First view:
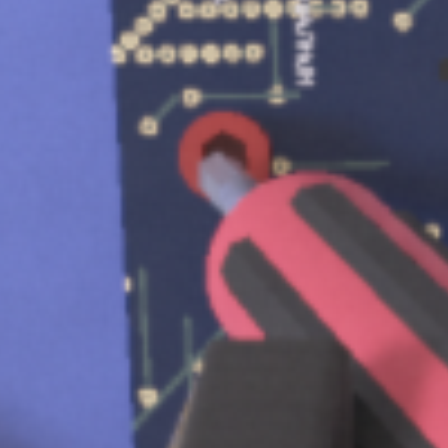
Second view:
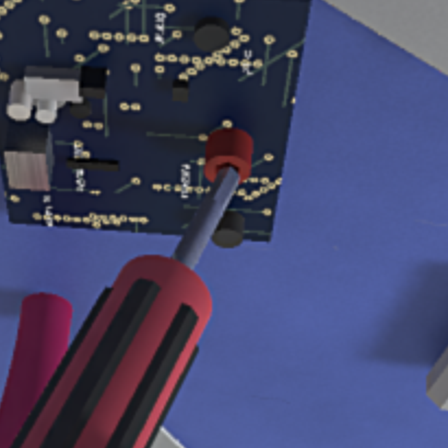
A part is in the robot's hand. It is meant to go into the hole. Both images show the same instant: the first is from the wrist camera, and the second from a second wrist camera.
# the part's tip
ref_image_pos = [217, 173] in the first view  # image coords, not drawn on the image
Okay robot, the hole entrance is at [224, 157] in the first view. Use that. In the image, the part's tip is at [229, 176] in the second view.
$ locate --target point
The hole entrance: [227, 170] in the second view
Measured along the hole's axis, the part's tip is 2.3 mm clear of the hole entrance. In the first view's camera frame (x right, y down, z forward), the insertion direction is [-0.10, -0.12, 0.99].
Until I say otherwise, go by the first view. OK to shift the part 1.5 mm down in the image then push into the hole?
Not yet. That move goes the wrong way. Swing the part's tail end 16 degrees left and 13 degrees up in the image, pivoting on its tip. Move the part 1.5 mm up in the image. Then push it straight in.
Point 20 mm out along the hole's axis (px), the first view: [207, 157]
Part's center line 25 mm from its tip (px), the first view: [281, 242]
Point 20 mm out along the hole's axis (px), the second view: [219, 262]
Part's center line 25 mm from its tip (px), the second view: [182, 262]
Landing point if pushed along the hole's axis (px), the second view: [230, 165]
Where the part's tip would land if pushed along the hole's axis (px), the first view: [219, 173]
